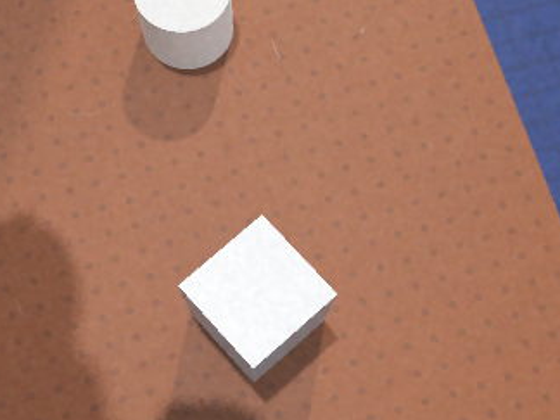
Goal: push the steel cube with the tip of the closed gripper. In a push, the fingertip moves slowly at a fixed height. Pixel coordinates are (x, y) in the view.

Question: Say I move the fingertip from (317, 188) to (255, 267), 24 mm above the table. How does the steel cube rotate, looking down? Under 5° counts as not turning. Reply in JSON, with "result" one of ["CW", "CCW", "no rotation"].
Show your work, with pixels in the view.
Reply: In the view, it goes mostly down.
The center of mass is at (257, 304).
The push's line passes left of the center of mass.
Pushing down, left of the center of mass, turns it counterclockwise.
Answer: {"result": "CCW"}
